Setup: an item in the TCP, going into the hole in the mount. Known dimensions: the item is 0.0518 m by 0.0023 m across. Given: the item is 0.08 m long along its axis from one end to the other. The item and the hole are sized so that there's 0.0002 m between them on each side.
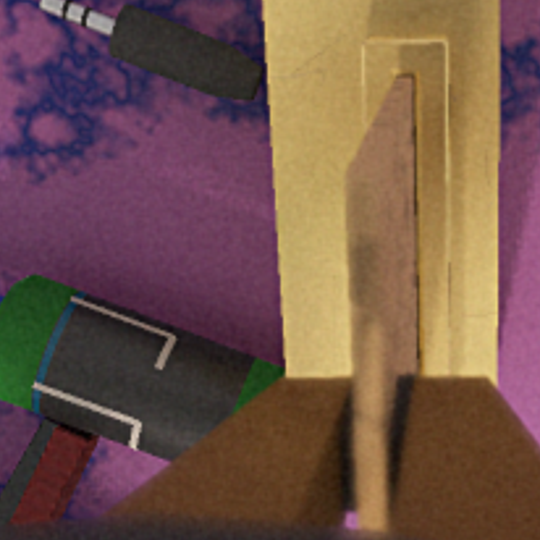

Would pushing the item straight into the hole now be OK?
Yes. It's lined up and straight, so push it straight in.

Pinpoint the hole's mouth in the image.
x=408, y=262

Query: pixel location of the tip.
x=407, y=265

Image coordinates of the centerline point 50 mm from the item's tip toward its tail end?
x=390, y=381

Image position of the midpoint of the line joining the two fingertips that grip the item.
x=385, y=406

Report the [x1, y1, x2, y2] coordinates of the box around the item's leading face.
[395, 77, 418, 432]

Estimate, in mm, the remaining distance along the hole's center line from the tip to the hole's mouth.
Can't tell exactly when looking along the axis: roughly 0 to 8 mm. A look from the side would help.

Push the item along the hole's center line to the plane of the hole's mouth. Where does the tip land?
x=408, y=262

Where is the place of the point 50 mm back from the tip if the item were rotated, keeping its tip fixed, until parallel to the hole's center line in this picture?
x=390, y=381
